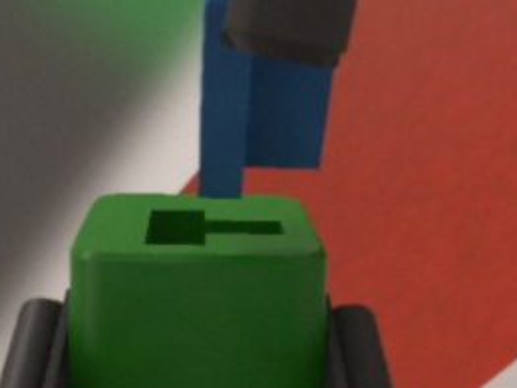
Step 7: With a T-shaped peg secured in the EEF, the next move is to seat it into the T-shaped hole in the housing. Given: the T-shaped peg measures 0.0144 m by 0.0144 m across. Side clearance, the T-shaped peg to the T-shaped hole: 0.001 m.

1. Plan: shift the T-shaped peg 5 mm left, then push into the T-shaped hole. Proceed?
No. Tilt the T-shaped peg's rear end 2 degrees left and 34 degrees away from the camera, pivoting on its tip. Then make that move, and slide it straight in.
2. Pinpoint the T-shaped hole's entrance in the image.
(215,226)
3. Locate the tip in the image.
(257,158)
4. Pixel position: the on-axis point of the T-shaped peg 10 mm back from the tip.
(263,95)
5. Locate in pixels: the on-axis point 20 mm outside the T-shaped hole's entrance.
(217,62)
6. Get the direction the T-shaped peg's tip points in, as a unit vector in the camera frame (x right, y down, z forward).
[-0.02, 0.81, 0.58]
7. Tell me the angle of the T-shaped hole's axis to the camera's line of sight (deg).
75
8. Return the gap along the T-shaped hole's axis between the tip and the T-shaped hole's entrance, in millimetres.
9
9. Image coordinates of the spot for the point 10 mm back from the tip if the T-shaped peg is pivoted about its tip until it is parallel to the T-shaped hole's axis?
(259,75)
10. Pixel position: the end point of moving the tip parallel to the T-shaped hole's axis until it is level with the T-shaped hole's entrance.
(256,228)
